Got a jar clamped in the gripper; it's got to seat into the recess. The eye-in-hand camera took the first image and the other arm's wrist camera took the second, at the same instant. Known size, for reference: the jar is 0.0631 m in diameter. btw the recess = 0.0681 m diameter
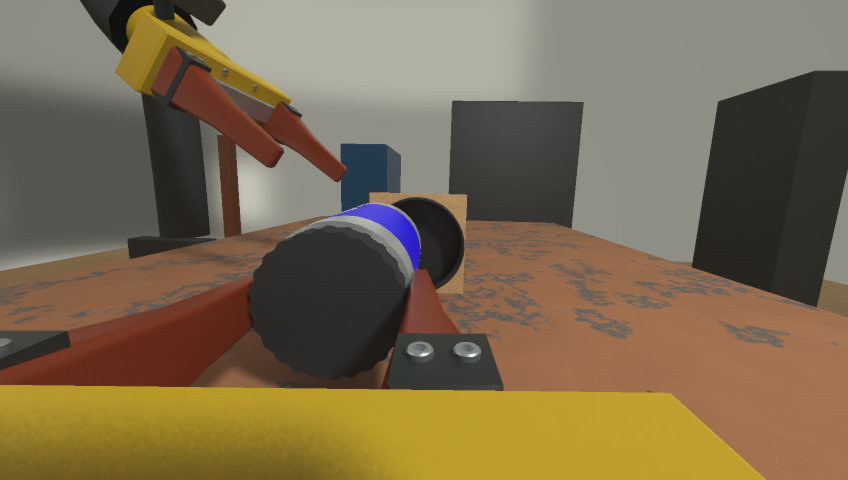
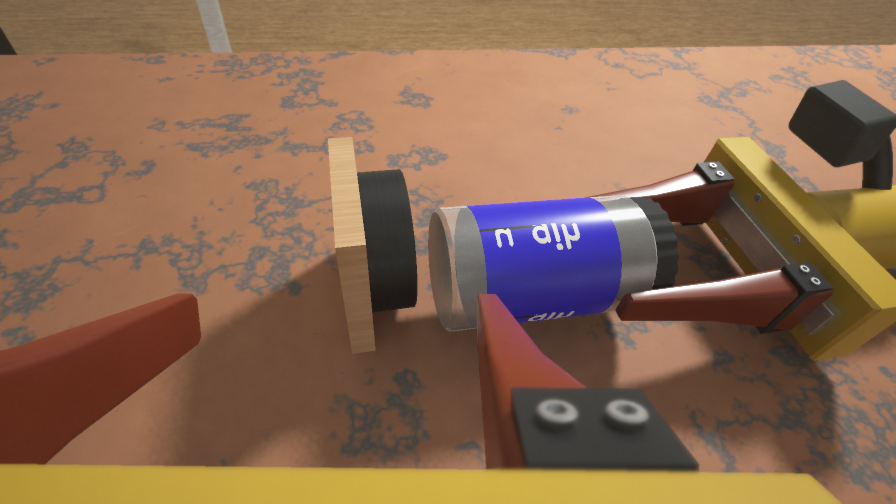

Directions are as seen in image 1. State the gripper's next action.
Move the jar 27.0 mm right and 3.2 mm down in the image. Then slide it straight in.
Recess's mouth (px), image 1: (415, 246)
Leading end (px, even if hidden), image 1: (377, 245)
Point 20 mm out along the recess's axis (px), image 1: (414, 252)
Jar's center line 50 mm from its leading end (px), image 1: (363, 263)
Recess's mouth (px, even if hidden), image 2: (406, 238)
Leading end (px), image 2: (438, 270)
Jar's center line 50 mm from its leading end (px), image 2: (531, 261)
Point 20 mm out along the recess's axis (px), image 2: (442, 234)
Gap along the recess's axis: 12.7 mm
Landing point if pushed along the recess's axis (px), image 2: (414, 272)
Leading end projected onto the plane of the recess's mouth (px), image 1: (380, 242)

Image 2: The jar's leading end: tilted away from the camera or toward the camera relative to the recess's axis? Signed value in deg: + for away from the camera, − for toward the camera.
-1
